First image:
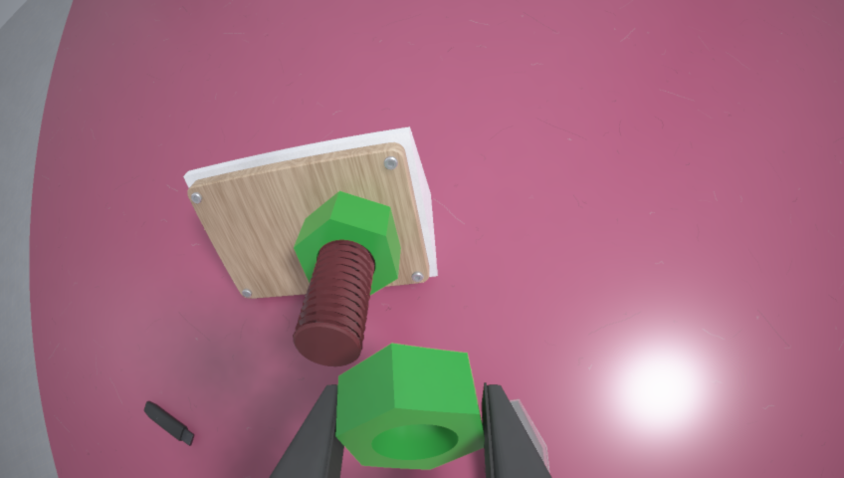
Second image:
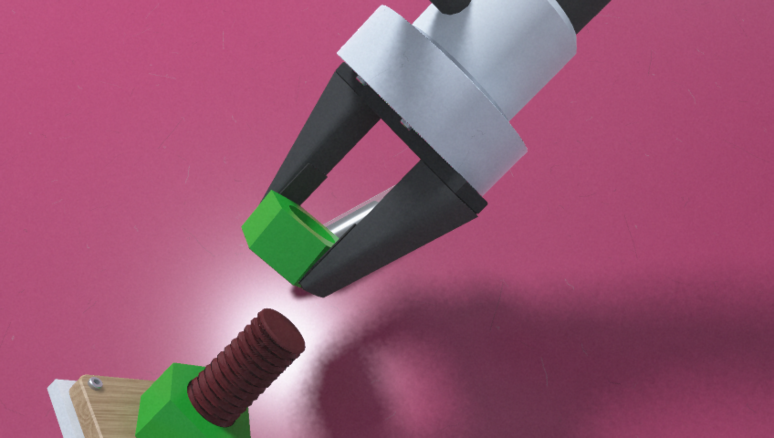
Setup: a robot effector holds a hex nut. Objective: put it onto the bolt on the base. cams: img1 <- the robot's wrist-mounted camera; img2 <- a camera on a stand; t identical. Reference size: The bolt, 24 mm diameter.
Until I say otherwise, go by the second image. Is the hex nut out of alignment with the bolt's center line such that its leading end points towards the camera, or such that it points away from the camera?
Towards

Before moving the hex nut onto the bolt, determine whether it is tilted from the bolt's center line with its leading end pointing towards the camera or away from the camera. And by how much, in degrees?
4 deg towards

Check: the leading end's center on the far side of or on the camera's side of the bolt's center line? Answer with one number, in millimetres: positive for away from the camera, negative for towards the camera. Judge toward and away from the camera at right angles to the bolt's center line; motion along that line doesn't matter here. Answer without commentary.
20.0

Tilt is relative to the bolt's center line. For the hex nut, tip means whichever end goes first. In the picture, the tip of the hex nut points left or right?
right

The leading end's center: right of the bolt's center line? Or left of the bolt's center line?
Left

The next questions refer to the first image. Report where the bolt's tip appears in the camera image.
(326, 347)

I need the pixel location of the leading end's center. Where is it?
(410, 384)

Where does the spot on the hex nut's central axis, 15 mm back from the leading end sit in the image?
(413, 427)

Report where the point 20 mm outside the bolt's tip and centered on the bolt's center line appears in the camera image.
(315, 399)

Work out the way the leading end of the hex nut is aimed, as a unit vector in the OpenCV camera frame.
[-0.08, -0.61, 0.79]

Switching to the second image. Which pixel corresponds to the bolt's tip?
(284, 328)

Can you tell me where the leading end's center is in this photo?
(281, 261)

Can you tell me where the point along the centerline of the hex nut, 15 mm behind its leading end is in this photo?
(304, 234)

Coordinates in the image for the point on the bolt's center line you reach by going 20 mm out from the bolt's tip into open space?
(319, 293)

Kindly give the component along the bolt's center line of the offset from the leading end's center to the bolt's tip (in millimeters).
12.4

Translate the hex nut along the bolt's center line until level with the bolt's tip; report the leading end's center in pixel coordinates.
(261, 282)

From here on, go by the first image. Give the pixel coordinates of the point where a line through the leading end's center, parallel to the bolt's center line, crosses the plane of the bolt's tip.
(411, 352)
